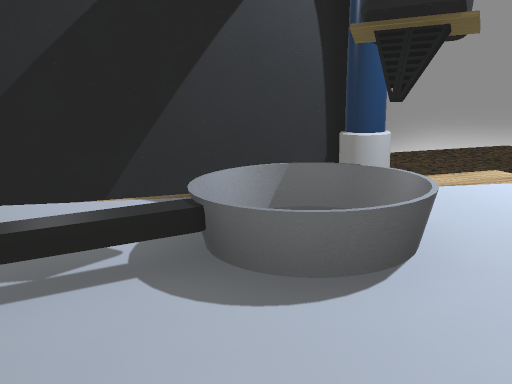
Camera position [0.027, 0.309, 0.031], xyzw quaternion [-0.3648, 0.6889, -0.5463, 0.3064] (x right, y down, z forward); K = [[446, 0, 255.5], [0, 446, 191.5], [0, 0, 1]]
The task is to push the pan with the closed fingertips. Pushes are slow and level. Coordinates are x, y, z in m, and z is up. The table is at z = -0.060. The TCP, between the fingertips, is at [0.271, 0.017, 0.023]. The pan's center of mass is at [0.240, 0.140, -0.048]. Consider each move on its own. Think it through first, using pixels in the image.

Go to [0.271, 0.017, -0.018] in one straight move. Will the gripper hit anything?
Path of the gripper's tip: [395, 100] to [393, 151]
Height above the table: 0.083 m to 0.042 m
Nothing is in the way.
Answer: No.

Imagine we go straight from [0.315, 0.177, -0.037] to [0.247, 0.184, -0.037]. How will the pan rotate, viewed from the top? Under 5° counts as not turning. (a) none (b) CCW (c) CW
Center of mass: [298, 220]
Path: [193, 191] to [231, 212]
Looking along the push, its line passes 0.045 m right of the center of mass.
Pushing on the right turns it counterclockwise.
Answer: b
